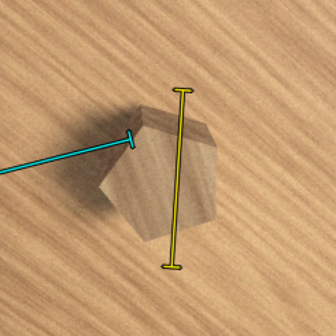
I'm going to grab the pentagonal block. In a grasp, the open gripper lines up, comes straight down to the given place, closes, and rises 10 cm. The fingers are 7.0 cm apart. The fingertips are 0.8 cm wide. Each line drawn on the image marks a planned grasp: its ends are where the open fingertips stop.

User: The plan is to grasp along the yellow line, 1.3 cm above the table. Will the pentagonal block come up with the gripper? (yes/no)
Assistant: yes
